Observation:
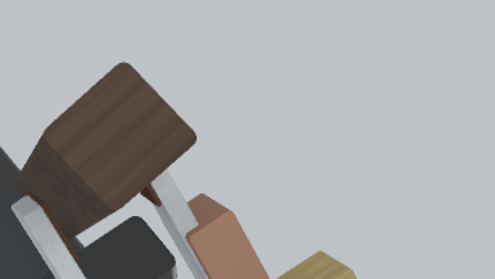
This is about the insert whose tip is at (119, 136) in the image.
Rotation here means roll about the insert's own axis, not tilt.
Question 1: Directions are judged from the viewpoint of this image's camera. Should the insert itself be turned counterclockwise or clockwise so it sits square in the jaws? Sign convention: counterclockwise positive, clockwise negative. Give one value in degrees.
-7

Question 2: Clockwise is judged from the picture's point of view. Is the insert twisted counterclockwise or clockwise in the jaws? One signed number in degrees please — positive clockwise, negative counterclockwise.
-7

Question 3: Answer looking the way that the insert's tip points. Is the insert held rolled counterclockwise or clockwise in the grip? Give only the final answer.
clockwise
